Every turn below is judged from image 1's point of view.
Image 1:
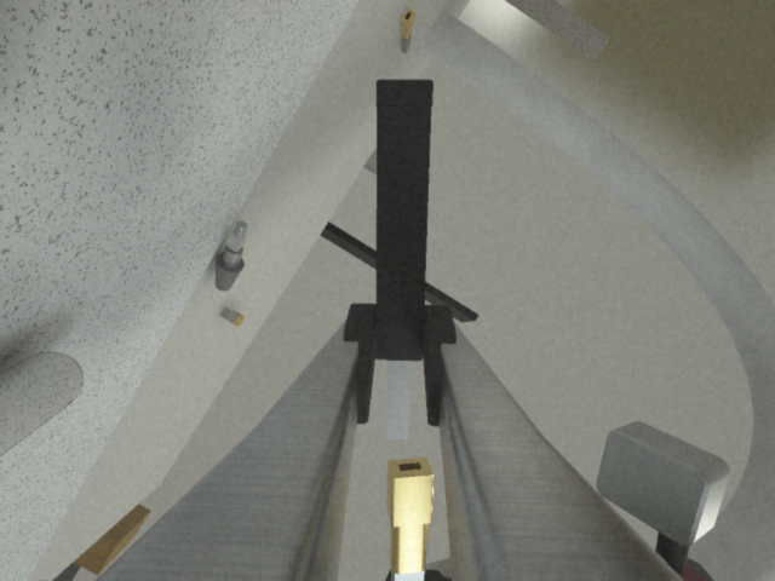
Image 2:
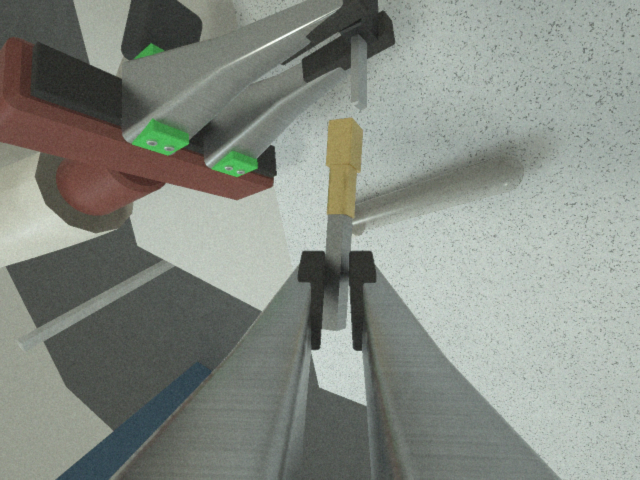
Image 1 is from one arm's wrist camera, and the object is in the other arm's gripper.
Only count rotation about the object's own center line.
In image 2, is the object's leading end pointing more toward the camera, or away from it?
Away

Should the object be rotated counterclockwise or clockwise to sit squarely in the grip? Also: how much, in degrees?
Counterclockwise, 22°
